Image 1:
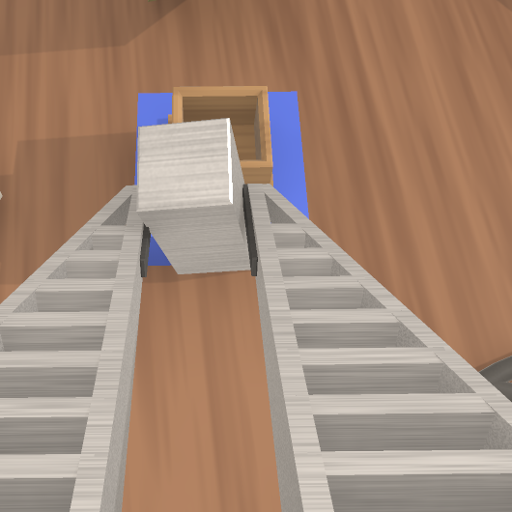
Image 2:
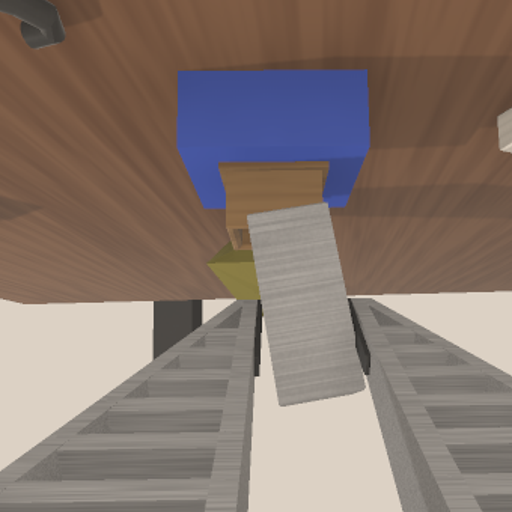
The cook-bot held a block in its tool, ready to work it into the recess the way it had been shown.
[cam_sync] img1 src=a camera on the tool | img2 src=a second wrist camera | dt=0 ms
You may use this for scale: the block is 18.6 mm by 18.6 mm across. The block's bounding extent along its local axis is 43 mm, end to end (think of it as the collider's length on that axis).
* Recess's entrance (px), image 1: (221, 124)
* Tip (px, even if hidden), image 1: (214, 237)
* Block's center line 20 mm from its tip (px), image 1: (201, 207)
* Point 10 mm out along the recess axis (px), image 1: (221, 103)
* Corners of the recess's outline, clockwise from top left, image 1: (182, 93), (257, 93), (261, 157), (182, 158)
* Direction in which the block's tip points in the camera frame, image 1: [0.16, 0.36, 0.92]
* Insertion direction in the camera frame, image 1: [0.01, 0.45, 0.89]
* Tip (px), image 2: (286, 222)
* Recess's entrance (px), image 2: (275, 239)
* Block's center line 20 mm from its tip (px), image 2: (301, 301)
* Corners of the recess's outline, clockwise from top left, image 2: (237, 230), (312, 229), (308, 247), (242, 248)
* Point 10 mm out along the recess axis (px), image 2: (275, 270)
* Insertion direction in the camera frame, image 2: [-0.01, -0.99, 0.13]
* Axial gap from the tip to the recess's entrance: 6 mm
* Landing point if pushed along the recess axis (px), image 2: (286, 198)
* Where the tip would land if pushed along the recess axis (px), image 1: (213, 247)

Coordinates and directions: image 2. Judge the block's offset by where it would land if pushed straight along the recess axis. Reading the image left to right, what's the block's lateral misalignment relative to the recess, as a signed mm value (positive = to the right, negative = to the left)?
+3 mm

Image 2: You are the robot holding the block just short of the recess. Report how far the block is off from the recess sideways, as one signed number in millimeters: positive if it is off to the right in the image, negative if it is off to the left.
+3 mm

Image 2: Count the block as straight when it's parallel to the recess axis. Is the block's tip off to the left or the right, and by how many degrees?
The left, 9°

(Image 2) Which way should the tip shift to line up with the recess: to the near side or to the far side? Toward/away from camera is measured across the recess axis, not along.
Far side

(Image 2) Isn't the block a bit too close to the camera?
Yes

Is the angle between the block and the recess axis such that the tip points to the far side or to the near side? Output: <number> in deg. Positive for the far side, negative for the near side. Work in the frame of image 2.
5

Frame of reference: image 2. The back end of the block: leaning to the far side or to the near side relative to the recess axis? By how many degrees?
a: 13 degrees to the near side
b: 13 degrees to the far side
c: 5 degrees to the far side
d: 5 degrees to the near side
d

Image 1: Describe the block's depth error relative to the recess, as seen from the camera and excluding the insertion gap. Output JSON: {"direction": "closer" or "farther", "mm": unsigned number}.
{"direction": "closer", "mm": 39}

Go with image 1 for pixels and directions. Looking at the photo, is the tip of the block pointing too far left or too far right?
It's pointing too far right.

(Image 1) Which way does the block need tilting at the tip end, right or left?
Left
